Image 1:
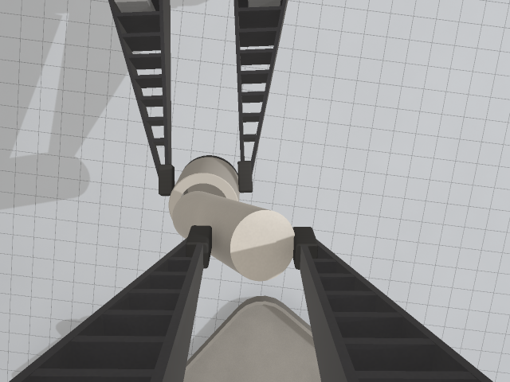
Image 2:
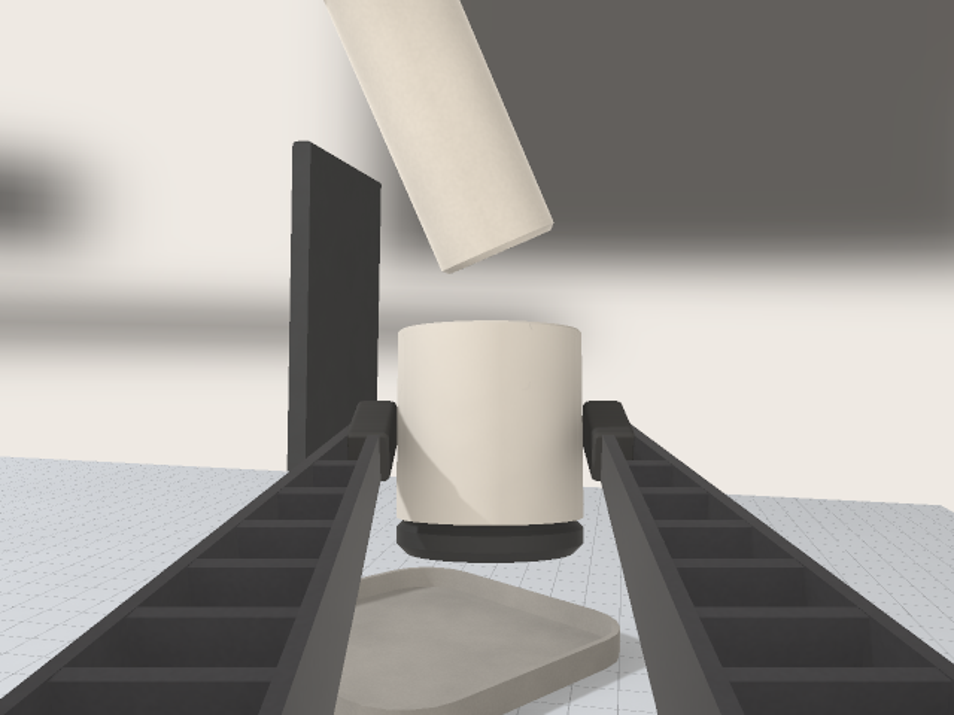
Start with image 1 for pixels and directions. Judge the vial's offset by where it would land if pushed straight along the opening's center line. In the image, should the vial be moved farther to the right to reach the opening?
Yes
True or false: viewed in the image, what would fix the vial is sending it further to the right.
True
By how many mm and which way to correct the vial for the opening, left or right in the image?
2.1 mm right
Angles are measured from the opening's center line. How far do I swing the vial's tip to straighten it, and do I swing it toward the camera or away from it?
18°, toward the camera
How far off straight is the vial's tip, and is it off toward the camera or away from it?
18°, away from the camera
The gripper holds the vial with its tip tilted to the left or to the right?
The tip is tilted to the left.
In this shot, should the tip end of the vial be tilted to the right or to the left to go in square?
It should be tilted to the right.
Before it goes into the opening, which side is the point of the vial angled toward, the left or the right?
It's angled toward the left.
